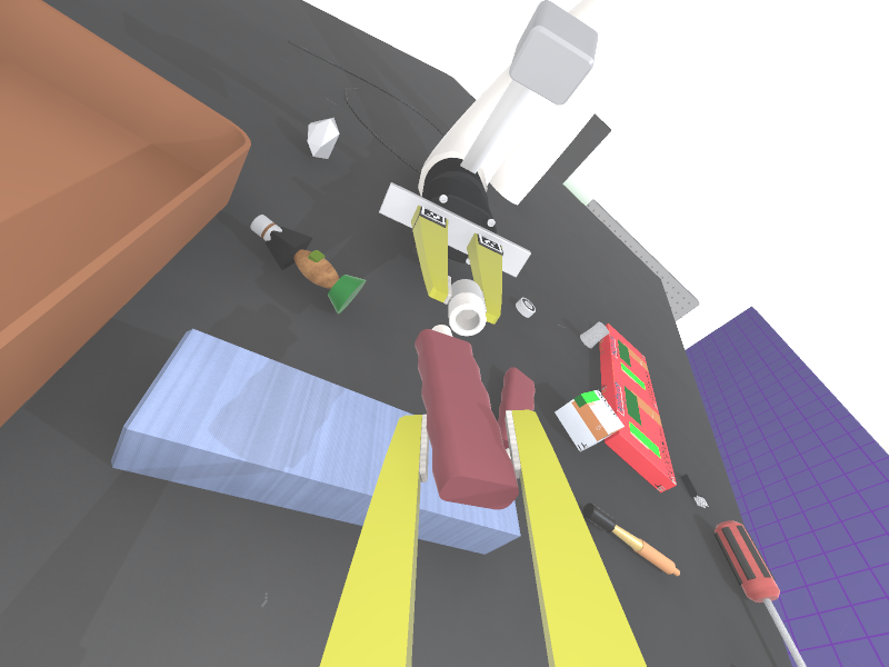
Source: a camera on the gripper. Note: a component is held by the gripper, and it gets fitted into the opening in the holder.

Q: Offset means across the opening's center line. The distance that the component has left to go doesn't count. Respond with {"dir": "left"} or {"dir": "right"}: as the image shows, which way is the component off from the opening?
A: {"dir": "left"}
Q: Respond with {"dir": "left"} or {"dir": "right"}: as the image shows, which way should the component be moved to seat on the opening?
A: {"dir": "right"}
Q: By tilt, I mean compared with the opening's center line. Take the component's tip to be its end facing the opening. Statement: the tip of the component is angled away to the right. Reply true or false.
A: false
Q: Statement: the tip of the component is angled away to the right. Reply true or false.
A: false
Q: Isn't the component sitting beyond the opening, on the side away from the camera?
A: Yes
